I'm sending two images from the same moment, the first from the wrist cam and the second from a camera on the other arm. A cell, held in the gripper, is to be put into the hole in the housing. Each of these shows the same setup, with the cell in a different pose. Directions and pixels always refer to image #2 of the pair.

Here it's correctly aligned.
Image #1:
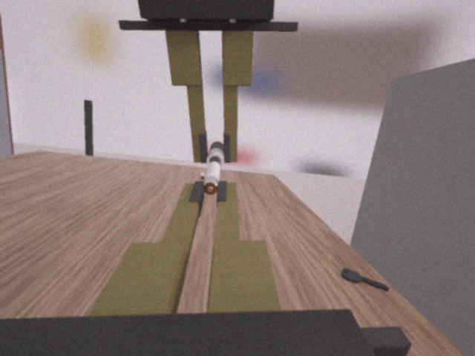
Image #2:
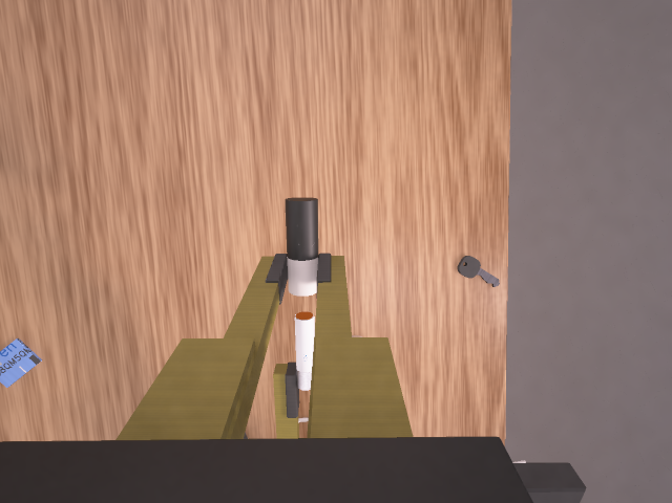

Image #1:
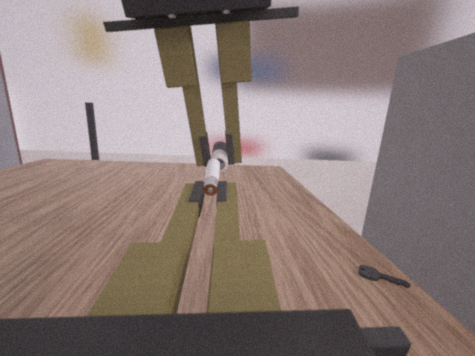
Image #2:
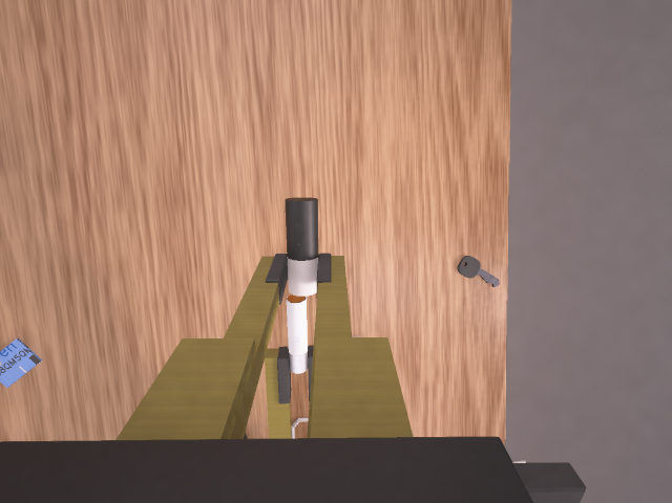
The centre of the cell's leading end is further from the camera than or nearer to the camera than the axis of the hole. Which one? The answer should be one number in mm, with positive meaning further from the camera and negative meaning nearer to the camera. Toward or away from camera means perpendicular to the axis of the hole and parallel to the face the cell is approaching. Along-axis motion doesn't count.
-1.8

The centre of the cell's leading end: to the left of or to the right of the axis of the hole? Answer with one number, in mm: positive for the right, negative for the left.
-4.1

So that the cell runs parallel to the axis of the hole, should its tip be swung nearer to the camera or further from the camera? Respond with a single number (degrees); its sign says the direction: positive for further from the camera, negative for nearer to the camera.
3

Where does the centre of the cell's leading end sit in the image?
(296, 298)

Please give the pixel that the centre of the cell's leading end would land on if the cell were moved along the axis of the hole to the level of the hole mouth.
(296, 292)

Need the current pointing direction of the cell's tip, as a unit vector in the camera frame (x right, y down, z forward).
[0.01, -0.95, -0.32]

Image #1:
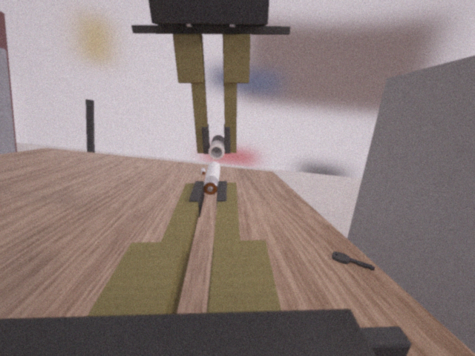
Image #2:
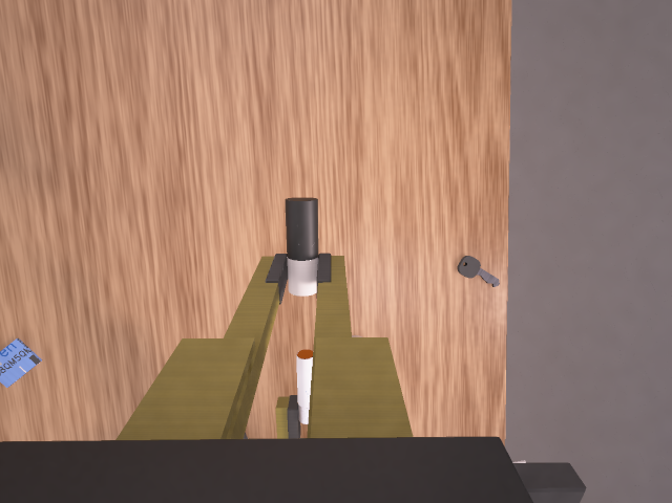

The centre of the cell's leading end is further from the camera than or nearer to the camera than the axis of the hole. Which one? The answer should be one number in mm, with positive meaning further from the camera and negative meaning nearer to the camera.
1.8

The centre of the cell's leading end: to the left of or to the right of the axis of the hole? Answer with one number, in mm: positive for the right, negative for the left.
0.1

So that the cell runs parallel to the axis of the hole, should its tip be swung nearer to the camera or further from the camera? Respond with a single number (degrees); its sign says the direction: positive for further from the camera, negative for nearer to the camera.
0

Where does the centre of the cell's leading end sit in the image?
(305, 353)

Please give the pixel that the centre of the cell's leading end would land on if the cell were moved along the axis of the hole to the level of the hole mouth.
(303, 289)

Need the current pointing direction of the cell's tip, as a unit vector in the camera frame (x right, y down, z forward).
[0.00, -0.96, -0.27]

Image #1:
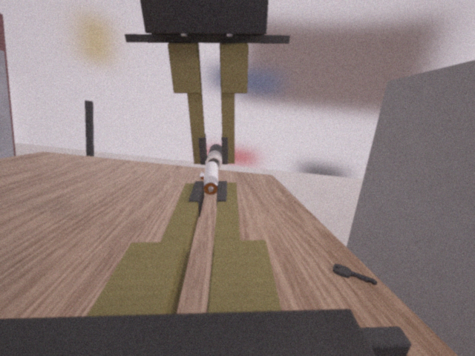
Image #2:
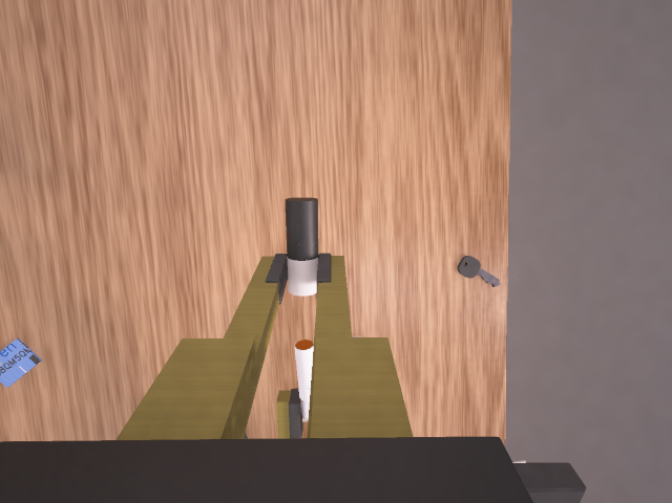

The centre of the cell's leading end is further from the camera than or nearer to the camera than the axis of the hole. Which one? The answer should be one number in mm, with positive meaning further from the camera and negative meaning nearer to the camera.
-6.5

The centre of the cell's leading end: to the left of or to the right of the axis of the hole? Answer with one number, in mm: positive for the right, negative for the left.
-0.5

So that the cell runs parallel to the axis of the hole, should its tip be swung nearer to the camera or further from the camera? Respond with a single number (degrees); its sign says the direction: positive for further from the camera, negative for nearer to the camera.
0

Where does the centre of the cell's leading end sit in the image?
(304, 344)

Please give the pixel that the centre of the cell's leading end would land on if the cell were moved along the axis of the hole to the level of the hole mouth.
(303, 295)

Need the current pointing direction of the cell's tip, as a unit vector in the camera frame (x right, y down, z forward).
[-0.05, -0.96, -0.28]

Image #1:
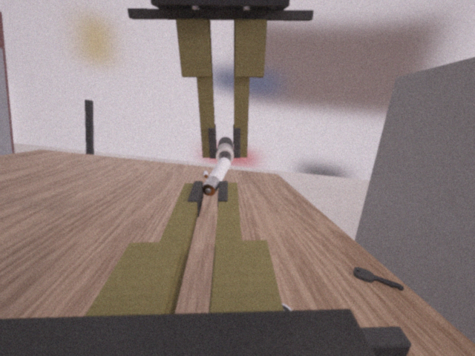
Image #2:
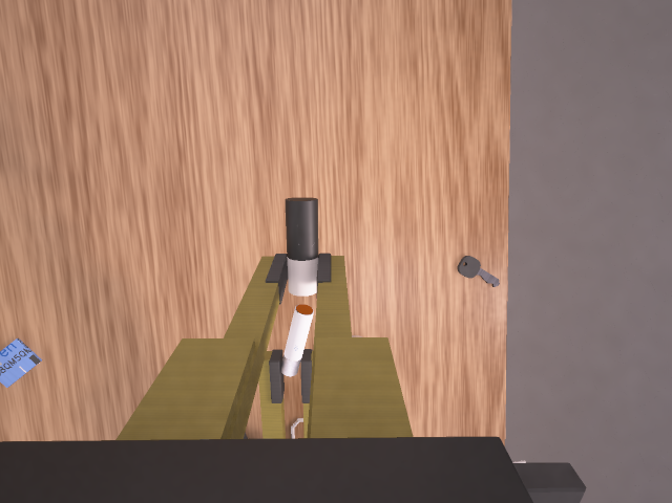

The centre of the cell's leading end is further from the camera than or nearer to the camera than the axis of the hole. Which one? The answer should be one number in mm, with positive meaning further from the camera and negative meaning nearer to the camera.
1.8

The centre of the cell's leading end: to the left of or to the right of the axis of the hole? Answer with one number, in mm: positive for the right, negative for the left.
0.2

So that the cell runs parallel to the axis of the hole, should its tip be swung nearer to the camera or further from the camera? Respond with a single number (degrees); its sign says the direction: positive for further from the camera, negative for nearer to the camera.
9

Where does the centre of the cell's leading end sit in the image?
(304, 309)

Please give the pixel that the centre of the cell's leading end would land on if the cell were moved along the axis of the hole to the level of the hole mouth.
(304, 289)

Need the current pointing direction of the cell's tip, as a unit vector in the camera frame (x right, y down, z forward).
[0.25, -0.89, -0.38]
